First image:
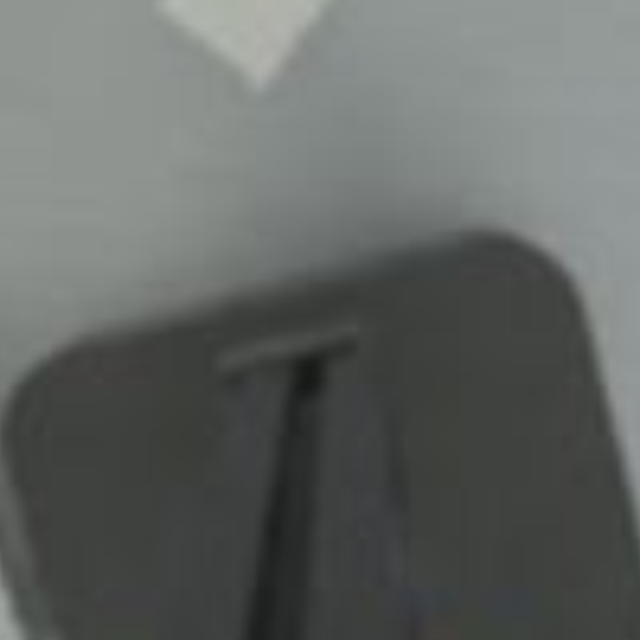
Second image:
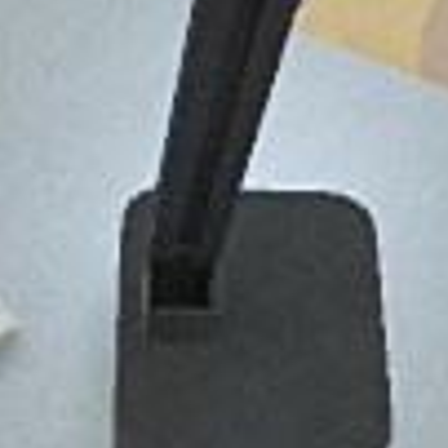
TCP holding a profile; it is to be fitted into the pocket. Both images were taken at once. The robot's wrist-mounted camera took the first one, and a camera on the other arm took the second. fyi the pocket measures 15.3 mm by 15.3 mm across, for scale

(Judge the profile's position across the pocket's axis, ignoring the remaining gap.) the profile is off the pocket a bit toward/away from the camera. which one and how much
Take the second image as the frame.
away, 2 mm

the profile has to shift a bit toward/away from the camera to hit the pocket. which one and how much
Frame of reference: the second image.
toward, 2 mm

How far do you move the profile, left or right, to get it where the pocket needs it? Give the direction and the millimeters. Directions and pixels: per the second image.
1 mm right

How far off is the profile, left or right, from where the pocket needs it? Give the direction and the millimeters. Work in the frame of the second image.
1 mm left

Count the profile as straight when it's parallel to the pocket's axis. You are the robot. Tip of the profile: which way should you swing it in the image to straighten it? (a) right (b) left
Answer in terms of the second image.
a

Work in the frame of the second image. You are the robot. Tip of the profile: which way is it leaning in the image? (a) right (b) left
b

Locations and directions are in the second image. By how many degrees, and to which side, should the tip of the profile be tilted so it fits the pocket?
3° to the right
